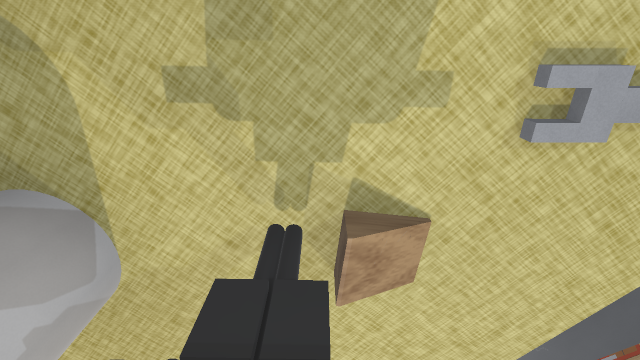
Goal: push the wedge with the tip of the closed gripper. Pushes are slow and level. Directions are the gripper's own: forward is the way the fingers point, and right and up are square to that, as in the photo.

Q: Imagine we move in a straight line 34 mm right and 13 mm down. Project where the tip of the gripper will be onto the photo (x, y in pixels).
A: (355, 255)

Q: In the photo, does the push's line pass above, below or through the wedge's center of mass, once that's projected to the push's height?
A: Through it

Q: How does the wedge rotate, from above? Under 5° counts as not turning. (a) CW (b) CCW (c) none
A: c
